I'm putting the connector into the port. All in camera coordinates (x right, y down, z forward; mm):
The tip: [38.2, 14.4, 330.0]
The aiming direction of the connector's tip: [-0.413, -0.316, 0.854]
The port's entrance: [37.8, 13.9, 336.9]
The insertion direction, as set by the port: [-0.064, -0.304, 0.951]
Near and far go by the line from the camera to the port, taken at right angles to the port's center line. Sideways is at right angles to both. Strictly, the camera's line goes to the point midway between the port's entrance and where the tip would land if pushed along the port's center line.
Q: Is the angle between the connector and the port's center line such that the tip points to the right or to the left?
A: Left

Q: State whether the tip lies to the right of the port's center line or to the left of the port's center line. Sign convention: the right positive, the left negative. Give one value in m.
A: 0.0008

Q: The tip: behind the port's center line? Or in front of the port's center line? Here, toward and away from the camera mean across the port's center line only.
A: In front

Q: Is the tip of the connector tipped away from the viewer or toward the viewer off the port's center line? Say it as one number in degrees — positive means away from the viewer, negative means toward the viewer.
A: -12
